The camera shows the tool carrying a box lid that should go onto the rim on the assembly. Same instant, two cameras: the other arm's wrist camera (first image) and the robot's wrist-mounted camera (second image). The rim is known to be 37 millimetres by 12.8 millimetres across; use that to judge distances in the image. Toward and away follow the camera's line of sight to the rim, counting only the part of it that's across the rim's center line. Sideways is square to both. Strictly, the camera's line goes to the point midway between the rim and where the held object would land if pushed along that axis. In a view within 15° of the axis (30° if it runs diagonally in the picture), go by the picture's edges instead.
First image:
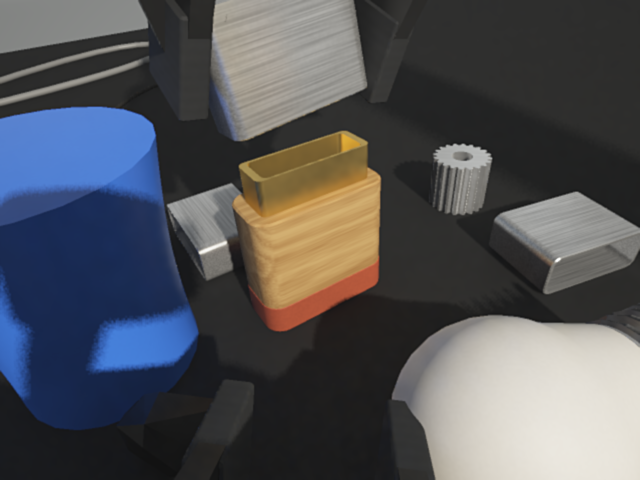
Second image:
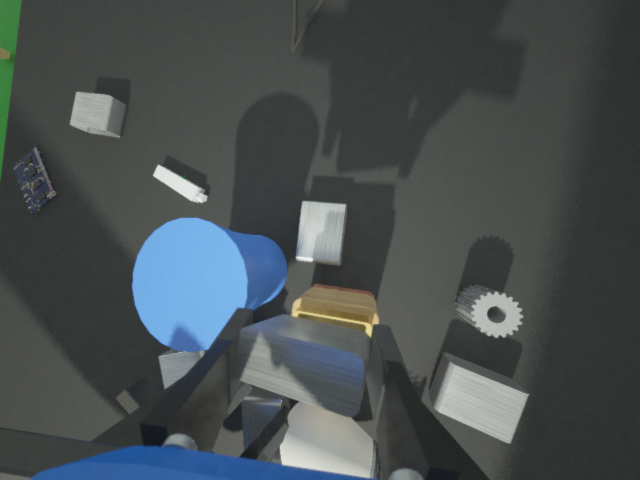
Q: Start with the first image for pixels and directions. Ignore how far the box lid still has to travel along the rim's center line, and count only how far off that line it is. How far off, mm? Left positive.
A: 1.8 mm
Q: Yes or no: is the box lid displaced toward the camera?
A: Yes
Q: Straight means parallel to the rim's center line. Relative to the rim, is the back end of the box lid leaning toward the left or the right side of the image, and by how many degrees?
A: Toward the left side, 9 degrees
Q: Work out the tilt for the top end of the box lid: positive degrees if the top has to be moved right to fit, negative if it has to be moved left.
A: +9°
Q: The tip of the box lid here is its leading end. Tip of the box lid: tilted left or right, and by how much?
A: Right by 9°
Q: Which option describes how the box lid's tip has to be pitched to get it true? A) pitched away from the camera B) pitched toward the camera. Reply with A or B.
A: A
